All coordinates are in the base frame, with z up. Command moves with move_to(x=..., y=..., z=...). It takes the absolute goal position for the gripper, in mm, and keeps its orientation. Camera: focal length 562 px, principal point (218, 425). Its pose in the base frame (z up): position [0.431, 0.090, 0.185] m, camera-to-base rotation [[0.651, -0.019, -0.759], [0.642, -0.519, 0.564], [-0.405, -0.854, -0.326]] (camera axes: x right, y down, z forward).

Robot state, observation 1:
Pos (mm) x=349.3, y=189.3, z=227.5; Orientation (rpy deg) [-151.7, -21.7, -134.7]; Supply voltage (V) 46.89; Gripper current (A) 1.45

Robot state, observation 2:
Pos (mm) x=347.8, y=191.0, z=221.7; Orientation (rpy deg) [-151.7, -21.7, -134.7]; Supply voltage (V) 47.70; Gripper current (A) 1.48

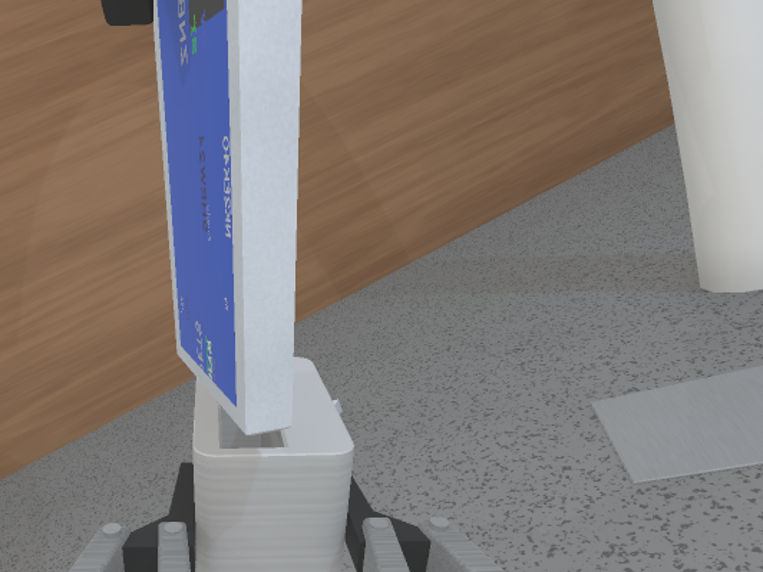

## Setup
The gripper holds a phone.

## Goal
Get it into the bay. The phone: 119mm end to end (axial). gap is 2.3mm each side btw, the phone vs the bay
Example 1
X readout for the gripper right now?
347.8 mm

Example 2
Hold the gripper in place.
move_to(x=347.8, y=191.0, z=221.7)

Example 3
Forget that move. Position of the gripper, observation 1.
x=349.3, y=189.3, z=227.5

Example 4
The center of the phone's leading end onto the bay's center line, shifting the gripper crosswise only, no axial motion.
move_to(x=340.1, y=208.0, z=220.6)
